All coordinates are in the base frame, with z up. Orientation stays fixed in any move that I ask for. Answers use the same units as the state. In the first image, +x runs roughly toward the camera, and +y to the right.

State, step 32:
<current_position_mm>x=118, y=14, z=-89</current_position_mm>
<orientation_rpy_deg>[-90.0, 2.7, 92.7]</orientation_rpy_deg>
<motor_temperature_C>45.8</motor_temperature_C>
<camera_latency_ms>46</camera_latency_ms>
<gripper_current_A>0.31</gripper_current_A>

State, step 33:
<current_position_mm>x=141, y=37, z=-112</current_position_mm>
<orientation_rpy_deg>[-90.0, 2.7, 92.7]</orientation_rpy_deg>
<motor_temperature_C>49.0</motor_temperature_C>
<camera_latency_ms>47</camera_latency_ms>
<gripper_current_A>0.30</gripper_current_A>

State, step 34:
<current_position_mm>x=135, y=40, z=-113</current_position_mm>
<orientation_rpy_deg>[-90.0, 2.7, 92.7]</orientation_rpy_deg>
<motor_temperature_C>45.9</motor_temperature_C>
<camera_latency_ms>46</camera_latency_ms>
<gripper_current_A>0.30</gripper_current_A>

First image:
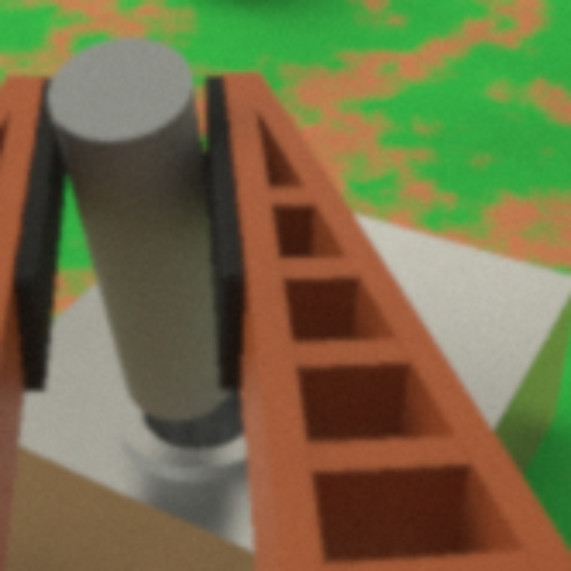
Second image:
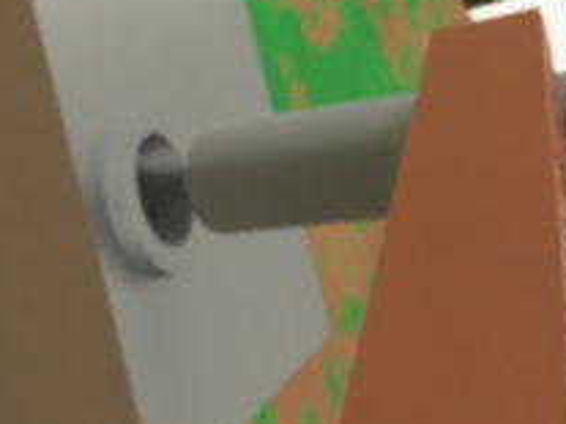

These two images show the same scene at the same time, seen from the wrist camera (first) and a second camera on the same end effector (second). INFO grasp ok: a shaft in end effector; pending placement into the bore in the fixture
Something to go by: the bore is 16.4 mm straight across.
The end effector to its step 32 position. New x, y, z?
x=118, y=14, z=-89
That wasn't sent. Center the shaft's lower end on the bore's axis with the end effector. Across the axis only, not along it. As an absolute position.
x=131, y=42, z=-113
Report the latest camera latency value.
46 ms
